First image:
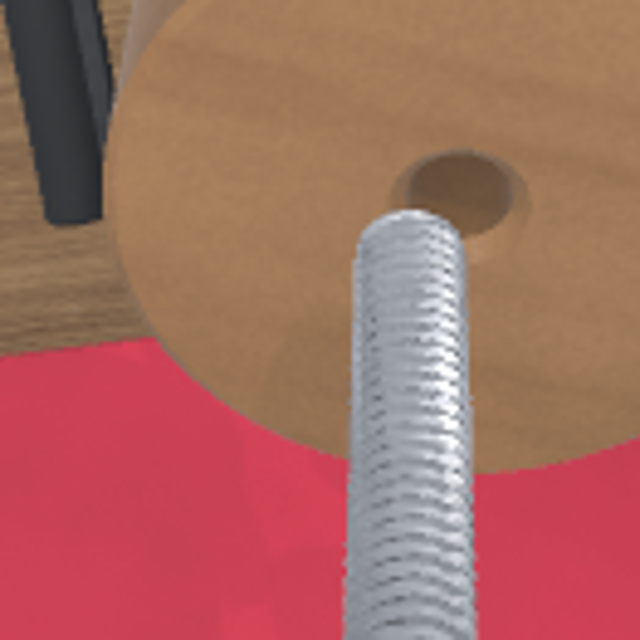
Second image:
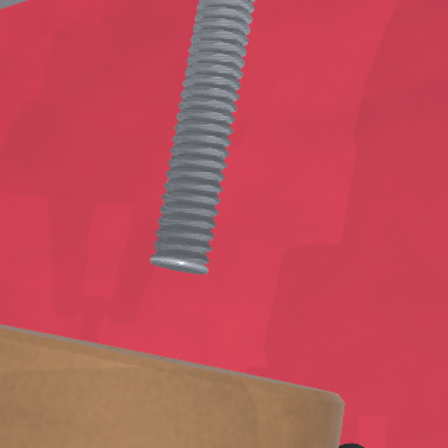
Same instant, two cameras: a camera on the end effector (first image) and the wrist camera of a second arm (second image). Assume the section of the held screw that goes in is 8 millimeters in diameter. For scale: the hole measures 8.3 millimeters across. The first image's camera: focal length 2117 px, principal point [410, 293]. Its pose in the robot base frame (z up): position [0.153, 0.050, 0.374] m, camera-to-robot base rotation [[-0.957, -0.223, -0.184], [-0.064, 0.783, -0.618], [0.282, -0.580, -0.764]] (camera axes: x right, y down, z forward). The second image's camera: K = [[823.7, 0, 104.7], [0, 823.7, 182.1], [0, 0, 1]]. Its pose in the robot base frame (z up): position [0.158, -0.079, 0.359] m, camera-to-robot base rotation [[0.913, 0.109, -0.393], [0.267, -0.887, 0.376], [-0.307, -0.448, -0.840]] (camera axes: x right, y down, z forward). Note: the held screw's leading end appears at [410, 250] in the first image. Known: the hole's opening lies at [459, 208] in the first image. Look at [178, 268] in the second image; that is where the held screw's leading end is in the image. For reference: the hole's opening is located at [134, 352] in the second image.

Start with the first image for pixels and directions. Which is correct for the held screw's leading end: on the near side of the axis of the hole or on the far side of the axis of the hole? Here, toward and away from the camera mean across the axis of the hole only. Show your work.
The first image: tip at [410, 250], hole at [459, 208]
The second image: tip at [178, 268], hole at [134, 352]
Let g be the gap along the axis, d the offset away from the first image's camera, and s the offset to the right in the first image
s ≈ -3.7 mm
In the first image it looks 2.9 mm out along the axis: 0.6 g + 0.8 d + 0.01 s = 2.9
In the second image it looks 11.6 mm out along the axis: 1.0 g + 0.01 d = 11.6
Solving: g = 11.7 mm, d = -5.1 mm
=> Near side
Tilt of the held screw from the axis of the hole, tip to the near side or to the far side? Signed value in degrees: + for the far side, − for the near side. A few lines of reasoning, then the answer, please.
If it were straight, the held screw would be seen about 38° from end-on
It's seen about 38° from end-on
Its back end leans 38 - 38 = 0°
=> 0
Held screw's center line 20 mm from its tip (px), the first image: [410, 444]
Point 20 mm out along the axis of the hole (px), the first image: [464, 381]
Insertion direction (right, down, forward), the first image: [0.00, -0.64, 0.77]
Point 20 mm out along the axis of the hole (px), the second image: [161, 208]
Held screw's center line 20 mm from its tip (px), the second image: [204, 122]
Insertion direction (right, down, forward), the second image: [-0.19, 0.96, -0.18]
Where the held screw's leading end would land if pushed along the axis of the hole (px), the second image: [162, 358]
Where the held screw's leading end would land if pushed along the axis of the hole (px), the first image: [410, 154]
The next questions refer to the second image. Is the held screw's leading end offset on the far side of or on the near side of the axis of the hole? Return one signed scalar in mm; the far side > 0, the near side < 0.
-5.1
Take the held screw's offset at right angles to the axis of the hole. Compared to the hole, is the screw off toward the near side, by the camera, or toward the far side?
Toward the near side, 5.1 mm.
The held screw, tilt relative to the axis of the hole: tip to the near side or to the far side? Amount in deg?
0 degrees
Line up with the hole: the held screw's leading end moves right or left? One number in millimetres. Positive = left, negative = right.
3.7
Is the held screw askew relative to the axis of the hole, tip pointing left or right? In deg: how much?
0 degrees
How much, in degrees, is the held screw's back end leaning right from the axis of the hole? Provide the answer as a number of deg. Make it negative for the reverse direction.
0
